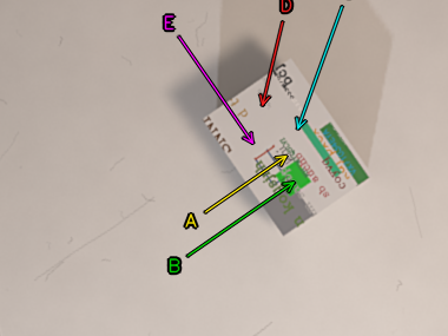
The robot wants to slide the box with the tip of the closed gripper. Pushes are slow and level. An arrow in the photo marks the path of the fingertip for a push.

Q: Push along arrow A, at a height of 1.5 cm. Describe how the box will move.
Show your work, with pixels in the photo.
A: The push goes from (205, 212) to (286, 156).
In the photo, it goes mostly right.
The center of mass is at (288, 151).
The push's line passes through the center of mass.
Pushing right, through the center of mass, slides it with almost no turn.
Answer: It slides along with almost no turn.
